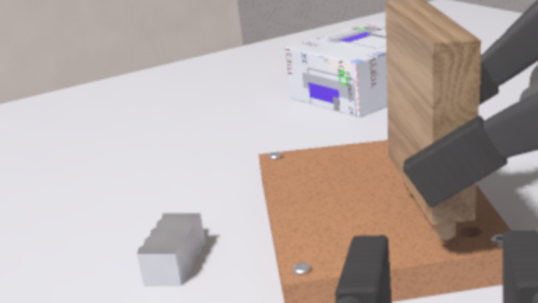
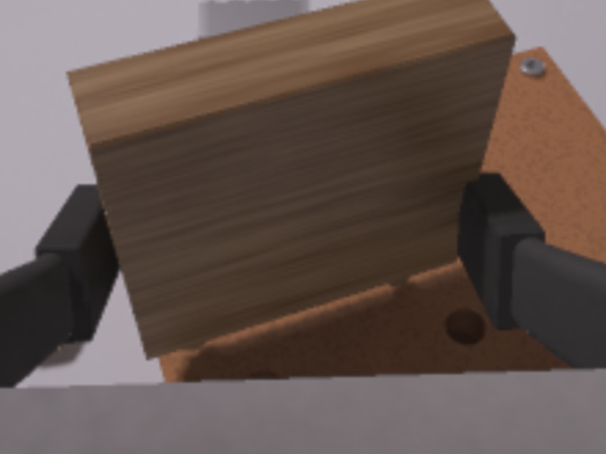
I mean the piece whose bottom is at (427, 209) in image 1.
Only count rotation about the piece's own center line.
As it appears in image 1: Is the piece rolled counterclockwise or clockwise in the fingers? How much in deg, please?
18° counterclockwise
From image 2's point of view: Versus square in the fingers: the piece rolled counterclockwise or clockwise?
counterclockwise
